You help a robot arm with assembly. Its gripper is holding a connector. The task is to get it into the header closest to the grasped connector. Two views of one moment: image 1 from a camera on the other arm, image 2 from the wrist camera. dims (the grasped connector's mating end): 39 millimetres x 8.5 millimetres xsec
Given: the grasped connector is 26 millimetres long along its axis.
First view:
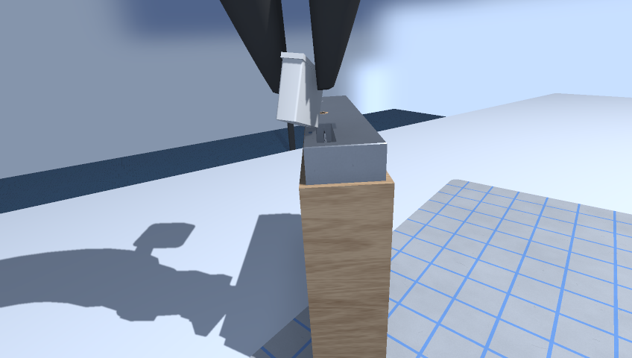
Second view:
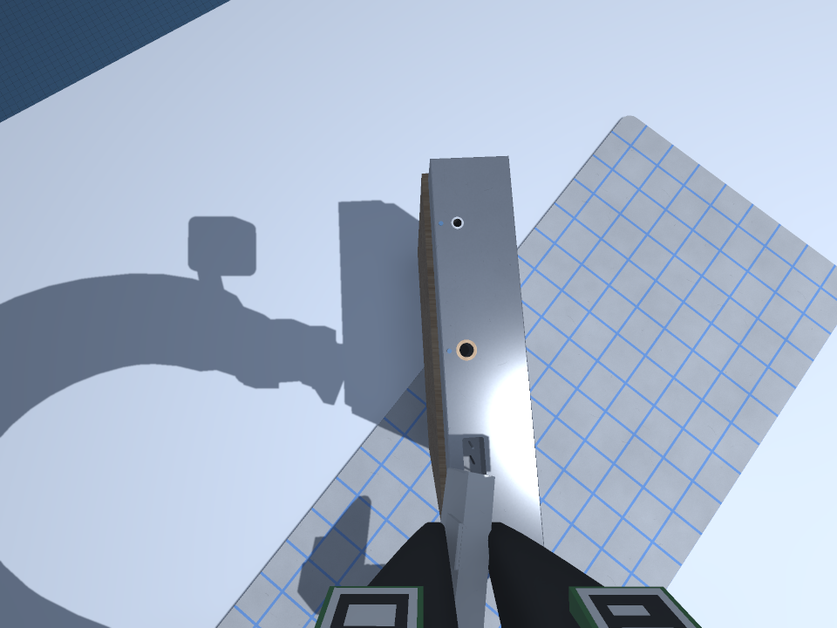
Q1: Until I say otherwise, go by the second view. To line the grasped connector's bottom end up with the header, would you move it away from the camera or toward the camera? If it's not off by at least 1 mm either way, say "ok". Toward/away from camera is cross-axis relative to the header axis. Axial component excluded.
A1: Toward
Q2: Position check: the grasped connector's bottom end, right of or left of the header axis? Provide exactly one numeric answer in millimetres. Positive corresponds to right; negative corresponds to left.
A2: -13.9
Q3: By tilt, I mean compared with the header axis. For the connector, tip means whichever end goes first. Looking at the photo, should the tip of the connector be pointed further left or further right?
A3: It should be pointed further right.
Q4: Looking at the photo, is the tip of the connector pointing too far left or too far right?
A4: It's pointing too far left.
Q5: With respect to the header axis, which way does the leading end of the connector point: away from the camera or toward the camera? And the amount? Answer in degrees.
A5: 11 degrees away
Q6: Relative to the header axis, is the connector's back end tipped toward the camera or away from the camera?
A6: Toward
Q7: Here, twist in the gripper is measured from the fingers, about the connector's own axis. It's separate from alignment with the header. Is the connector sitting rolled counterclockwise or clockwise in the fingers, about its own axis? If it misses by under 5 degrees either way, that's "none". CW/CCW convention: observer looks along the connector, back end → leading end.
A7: Clockwise
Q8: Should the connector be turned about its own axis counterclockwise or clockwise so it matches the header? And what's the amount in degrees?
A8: 15 degrees counterclockwise
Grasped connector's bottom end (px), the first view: [299, 124]
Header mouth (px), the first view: [324, 132]
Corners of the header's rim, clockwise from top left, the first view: [315, 124], [331, 123], [336, 141], [316, 143]
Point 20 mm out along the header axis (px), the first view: [323, 90]
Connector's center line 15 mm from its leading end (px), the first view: [303, 90]
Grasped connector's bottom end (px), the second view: [450, 526]
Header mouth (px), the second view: [476, 488]
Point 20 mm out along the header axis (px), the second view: [488, 515]
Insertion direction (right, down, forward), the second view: [-0.03, 0.10, 0.99]
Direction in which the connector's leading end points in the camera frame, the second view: [-0.20, 0.35, 0.92]
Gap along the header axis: 6.5 mm
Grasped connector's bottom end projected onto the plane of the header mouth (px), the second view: [448, 517]
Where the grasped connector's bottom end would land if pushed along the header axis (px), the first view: [300, 138]
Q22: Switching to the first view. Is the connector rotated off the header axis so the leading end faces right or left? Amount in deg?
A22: 11 degrees left
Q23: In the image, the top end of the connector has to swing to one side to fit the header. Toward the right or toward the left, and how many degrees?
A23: Toward the left, 11°
